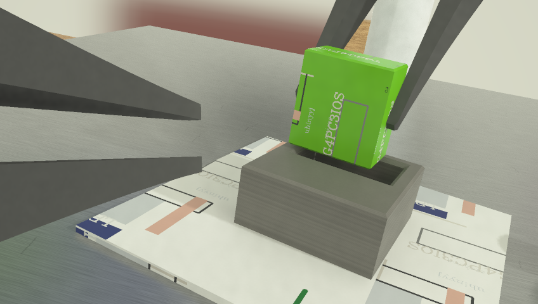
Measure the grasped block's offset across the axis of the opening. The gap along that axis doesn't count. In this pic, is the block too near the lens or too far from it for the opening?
Too far
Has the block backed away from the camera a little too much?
Yes
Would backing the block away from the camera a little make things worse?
Yes
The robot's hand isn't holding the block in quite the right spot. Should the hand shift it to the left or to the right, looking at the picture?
It should shift it to the right.
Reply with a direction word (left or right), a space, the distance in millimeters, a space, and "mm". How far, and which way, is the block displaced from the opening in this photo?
left 7 mm
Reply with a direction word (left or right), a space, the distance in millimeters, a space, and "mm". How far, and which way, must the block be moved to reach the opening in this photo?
right 7 mm
